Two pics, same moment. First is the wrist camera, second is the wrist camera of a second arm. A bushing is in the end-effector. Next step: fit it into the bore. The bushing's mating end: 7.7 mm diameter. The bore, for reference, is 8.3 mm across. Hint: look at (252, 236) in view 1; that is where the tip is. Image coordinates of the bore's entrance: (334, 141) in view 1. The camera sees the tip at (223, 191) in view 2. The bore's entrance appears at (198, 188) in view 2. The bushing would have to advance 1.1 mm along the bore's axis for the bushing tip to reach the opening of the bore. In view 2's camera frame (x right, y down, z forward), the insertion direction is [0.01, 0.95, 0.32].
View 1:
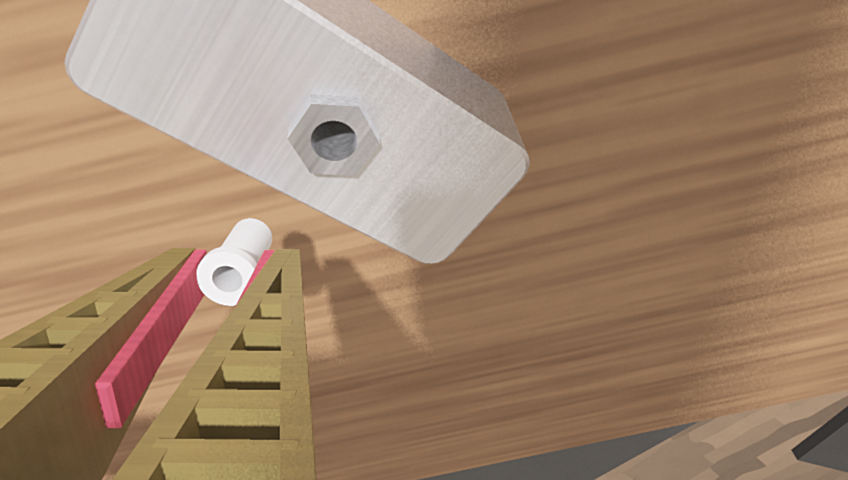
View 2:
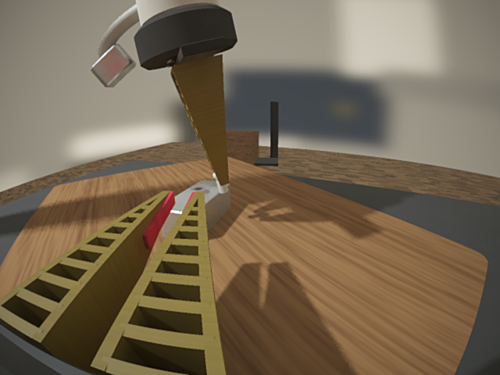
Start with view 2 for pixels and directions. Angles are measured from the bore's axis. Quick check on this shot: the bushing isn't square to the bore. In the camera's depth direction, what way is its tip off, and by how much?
Away from the camera, 8°
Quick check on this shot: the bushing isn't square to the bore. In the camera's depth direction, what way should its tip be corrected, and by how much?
Toward the camera, 8°
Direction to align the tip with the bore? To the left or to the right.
Left
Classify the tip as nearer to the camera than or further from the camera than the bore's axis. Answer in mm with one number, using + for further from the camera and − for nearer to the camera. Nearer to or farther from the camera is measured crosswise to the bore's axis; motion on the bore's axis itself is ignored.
-13.9
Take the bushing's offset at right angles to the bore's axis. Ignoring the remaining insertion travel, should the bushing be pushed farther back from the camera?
Yes.
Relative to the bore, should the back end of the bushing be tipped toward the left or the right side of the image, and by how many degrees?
Toward the right side, 12 degrees
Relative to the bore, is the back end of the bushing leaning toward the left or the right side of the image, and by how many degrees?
Toward the left side, 12 degrees
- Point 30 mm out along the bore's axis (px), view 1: (330, 246)
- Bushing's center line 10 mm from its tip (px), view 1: (238, 260)
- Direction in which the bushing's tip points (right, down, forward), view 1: [0.00, -0.42, 0.91]
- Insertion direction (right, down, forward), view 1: [-0.10, -0.62, 0.78]
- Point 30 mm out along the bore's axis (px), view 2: (196, 156)
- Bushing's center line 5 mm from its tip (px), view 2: (222, 186)
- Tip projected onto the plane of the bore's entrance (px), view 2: (223, 192)
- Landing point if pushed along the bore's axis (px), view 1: (253, 233)
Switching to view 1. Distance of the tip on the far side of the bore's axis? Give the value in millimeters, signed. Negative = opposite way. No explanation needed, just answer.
23.1
